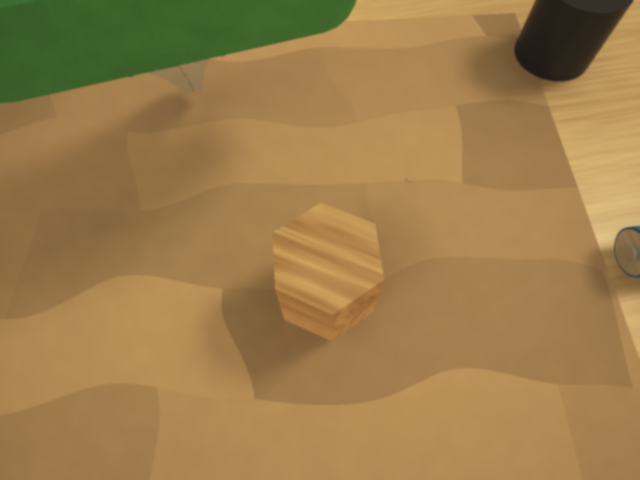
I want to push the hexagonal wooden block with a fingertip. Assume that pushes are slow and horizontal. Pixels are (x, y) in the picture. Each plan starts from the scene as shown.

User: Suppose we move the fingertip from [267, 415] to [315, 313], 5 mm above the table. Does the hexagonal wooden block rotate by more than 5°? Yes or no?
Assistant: No

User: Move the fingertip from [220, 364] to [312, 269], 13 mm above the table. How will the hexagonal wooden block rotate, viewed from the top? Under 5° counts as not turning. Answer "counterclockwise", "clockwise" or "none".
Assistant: clockwise

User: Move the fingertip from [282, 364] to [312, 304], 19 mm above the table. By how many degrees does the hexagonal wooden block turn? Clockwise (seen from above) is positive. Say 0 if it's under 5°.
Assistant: 0
